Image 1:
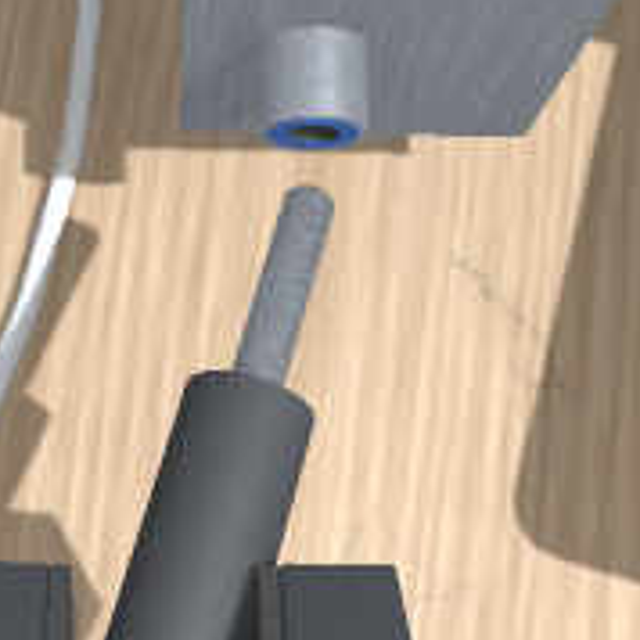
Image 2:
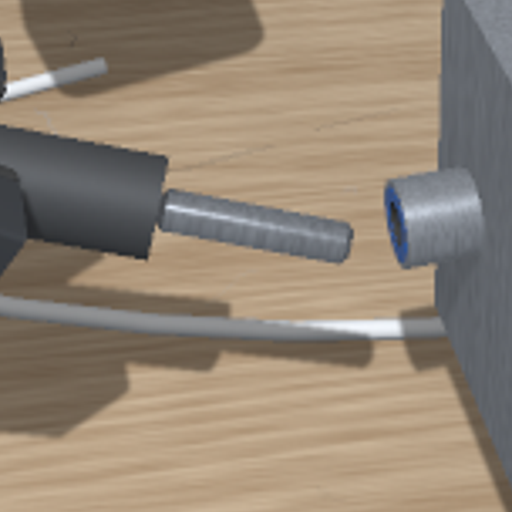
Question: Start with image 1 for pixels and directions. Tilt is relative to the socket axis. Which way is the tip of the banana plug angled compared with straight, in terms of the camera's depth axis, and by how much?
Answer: Away from the camera, 15°

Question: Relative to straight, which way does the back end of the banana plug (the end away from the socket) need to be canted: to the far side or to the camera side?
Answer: Far side

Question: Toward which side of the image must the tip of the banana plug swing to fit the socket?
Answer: Left

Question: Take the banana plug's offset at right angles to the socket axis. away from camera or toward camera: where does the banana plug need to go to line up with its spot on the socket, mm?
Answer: toward camera, 1.4 mm

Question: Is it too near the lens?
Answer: No

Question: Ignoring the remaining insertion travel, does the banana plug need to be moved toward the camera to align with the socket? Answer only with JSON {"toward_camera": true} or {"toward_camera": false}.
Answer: {"toward_camera": true}
